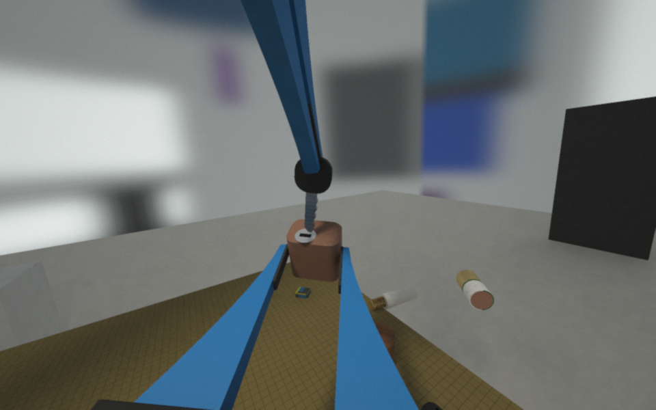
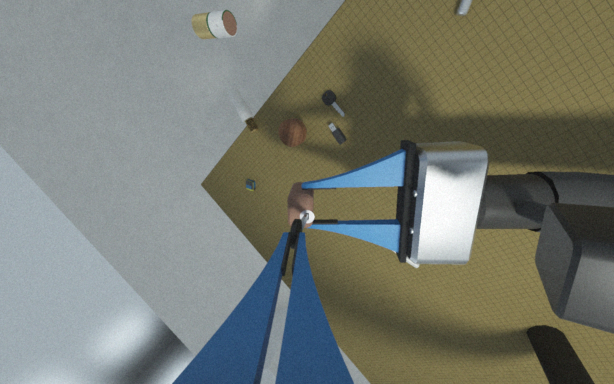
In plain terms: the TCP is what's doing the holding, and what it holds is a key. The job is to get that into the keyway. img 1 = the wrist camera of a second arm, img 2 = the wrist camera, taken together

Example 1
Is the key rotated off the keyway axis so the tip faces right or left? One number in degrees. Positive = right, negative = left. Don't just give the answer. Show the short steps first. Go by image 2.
Tip at [306, 215]
30 mm back along its center line: [298, 230]
If it were straight, that would be at [304, 233]
The difference has a component of 6.2 px left
At about 1.32 px/mm, that's 6.2 / 1.32 = 4.7 mm
Its back end leans asin(4.7 / 30) = 9° that way, so its tip points right
=> 9

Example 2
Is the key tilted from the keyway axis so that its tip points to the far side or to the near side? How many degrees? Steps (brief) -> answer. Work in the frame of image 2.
Tip at [306, 215]
30 mm back along its center line: [298, 230]
If it were straight, that would be at [304, 233]
The difference has a component of 2.1 px to the near side
At about 1.16 px/mm, that's 2.1 / 1.16 = 1.8 mm
Its back end leans asin(1.8 / 30) = 3° that way, so its tip points to the far side
=> 3° to the far side

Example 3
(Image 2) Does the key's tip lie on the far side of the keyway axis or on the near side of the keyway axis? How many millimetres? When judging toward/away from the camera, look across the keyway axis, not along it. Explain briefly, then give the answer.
Image 2: tip at [306, 215], keyway at [307, 216]
Image 1: tip at [310, 230], keyway at [305, 235]
Let g be the gap along the axis, d the offset away from image 2's camera, and s the offset to the right in image 2
s ≈ -0.6 mm
In image 2 it looks -1.3 mm out along the axis: 0.46 g + 0.89 d = -1.3
In image 1 it looks 2.3 mm out along the axis: 0.76 g + 0.27 d - 0.6 s = 2.3
Solving: g = 3.8 mm, d = -3.4 mm
=> 3.4 mm to the near side
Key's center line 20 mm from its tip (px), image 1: [312, 201]
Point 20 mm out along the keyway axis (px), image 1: [302, 208]
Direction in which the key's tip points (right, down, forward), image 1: [-0.09, 0.90, 0.42]
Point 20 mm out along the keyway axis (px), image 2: [305, 227]
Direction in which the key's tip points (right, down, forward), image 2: [0.18, -0.25, 0.95]
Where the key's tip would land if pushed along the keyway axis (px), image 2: [306, 213]
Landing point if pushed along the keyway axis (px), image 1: [310, 235]
